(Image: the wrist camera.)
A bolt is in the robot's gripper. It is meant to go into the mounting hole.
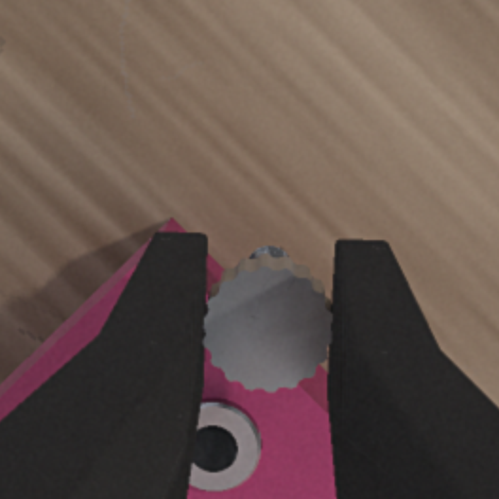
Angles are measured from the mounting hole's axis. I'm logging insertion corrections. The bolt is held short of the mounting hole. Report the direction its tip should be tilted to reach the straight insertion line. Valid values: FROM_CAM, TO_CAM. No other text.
FROM_CAM
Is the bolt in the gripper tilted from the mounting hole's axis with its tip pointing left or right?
Left
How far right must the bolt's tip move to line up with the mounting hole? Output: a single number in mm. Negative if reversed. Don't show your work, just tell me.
-3.2
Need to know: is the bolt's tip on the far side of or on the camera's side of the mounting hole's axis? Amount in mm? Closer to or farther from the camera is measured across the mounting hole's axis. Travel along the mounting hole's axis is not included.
Camera's side, 25.8 mm
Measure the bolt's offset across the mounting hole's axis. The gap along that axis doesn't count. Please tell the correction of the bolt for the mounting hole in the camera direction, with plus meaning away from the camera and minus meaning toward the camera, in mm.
+25.8 mm
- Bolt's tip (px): (269, 266)
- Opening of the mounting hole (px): (213, 448)
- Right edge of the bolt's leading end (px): (291, 270)
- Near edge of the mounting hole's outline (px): (216, 425)
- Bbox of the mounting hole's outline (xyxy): [188, 425, 237, 472]
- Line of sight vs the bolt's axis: 16°
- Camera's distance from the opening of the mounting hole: 16.5 cm
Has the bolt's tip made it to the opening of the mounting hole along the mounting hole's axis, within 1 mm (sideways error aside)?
Yes
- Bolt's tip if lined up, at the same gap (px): (212, 449)
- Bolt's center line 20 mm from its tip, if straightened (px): (263, 309)
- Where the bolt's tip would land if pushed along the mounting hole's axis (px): (269, 266)
